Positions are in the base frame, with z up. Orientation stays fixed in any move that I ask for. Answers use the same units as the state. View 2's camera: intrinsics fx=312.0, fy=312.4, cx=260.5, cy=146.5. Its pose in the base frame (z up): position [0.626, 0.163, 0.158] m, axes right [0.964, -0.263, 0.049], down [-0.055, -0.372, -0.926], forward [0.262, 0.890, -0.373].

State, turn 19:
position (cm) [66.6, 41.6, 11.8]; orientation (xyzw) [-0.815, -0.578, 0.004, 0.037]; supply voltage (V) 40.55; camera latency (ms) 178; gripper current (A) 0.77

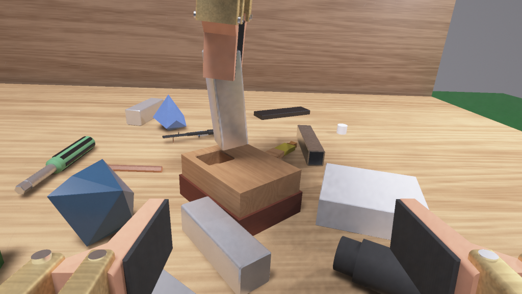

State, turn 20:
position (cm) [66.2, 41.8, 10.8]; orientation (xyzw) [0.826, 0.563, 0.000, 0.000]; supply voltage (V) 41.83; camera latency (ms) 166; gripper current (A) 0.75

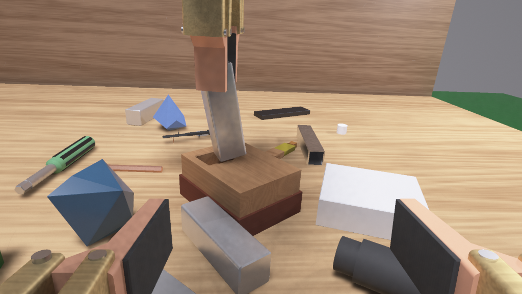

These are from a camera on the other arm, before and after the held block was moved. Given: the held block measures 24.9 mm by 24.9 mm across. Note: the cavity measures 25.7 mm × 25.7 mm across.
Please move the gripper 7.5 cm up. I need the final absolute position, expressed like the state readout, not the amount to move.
[66.2, 41.8, 18.3]

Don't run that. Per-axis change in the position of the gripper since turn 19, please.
[-0.4, 0.2, -1.0]
